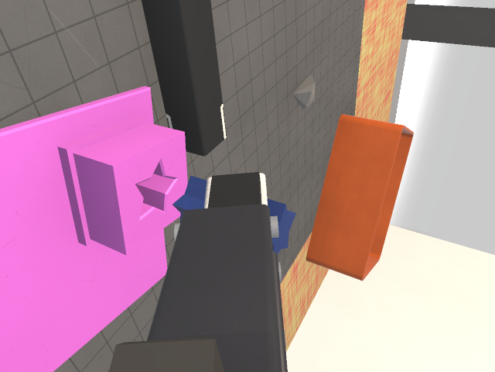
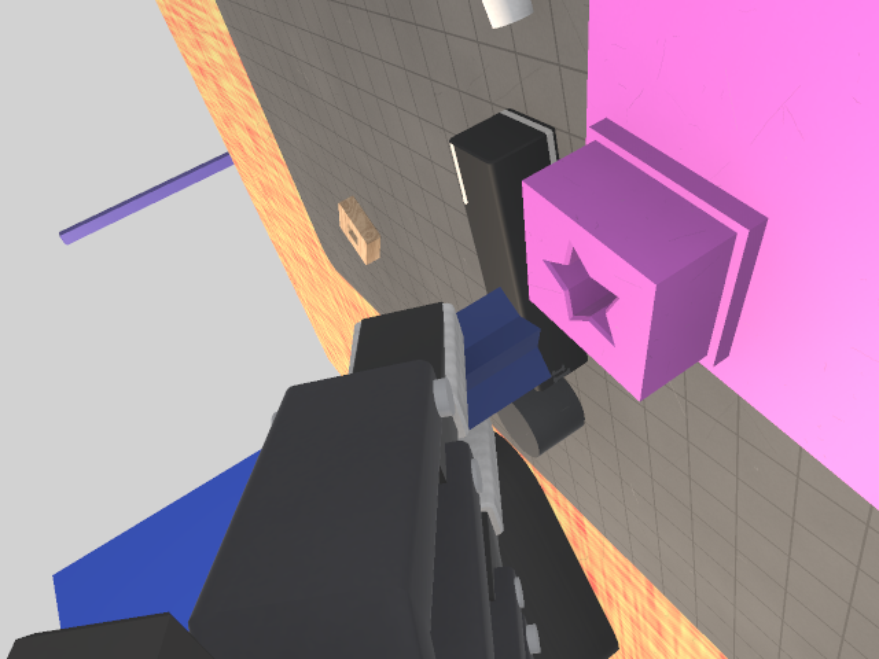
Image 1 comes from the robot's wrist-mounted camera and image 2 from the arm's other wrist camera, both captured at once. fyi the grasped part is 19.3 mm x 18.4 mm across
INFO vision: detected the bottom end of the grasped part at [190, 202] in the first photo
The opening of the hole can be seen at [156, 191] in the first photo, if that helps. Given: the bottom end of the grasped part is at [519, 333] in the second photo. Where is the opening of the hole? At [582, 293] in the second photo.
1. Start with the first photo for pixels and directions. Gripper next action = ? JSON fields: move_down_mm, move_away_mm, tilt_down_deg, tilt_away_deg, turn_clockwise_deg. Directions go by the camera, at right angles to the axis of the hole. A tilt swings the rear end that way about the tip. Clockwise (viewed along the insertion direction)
{"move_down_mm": 0.0, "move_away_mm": 0.2, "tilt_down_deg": 0, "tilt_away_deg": 0, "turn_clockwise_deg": 13}
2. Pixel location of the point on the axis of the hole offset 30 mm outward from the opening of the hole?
[226, 214]
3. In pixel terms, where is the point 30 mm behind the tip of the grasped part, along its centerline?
[267, 228]
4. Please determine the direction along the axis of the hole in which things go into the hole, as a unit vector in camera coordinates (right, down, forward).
[-0.86, -0.25, 0.44]
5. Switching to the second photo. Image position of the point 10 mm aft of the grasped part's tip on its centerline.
[476, 359]
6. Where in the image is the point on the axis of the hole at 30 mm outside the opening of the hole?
[455, 372]
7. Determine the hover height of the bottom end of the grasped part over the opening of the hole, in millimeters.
15.3 mm
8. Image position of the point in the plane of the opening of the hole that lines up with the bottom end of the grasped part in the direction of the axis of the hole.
[582, 294]
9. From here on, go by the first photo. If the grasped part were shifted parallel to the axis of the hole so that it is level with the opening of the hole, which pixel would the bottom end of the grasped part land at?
[156, 191]
